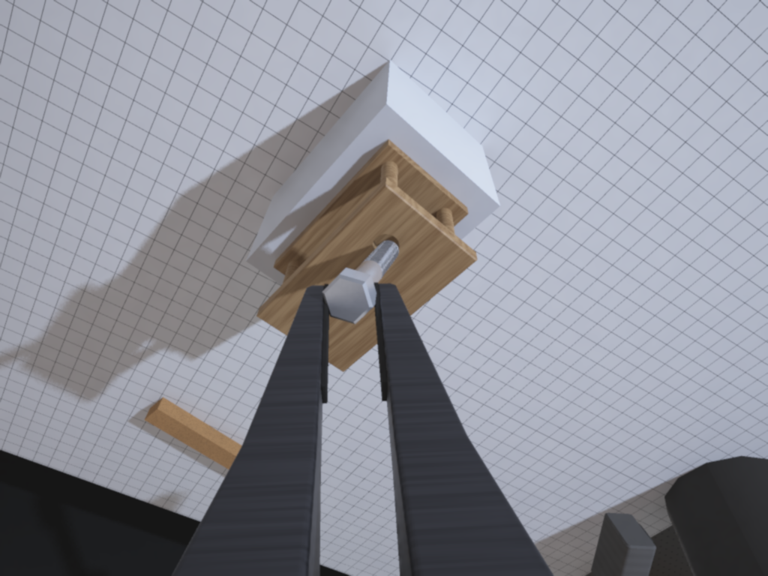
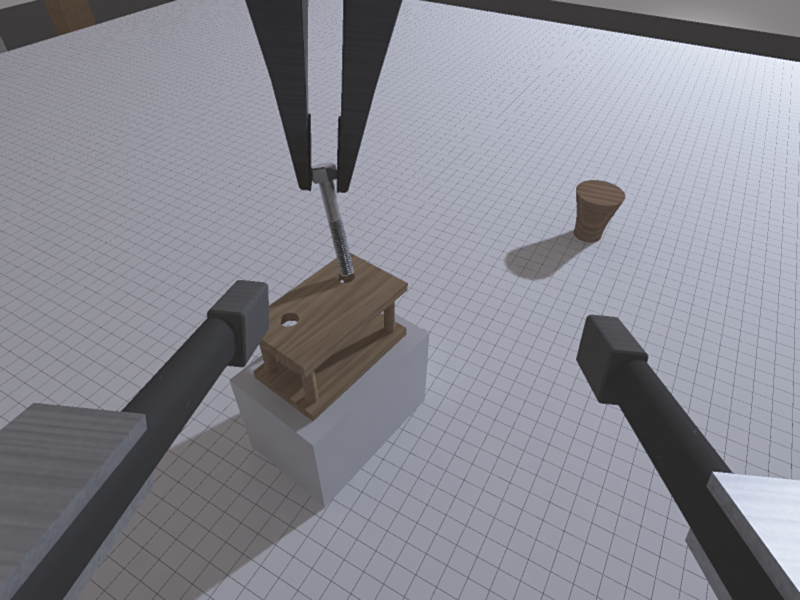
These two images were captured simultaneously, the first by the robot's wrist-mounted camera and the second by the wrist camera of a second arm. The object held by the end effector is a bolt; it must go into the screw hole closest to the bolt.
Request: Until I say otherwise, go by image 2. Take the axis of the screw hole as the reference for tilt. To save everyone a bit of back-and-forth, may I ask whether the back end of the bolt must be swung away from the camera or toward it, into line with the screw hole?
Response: Toward

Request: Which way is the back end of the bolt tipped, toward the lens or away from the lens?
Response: Away from the lens

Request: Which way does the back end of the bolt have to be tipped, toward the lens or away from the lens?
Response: Toward the lens

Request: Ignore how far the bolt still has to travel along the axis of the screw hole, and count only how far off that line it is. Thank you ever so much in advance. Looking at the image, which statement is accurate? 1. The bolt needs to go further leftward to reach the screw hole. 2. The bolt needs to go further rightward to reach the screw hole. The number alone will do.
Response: 1

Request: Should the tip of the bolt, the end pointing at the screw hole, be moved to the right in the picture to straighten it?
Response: No
